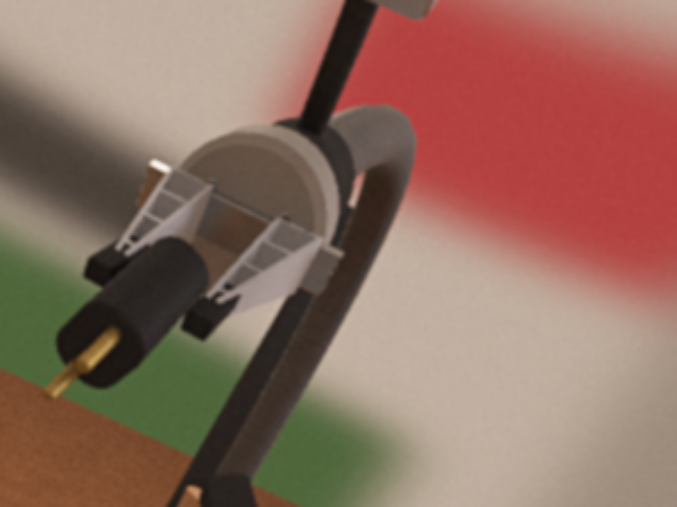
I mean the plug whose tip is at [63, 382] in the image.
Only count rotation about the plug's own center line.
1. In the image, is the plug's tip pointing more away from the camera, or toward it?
Toward
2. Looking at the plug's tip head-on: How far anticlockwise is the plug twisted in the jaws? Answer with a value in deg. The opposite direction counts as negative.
-25
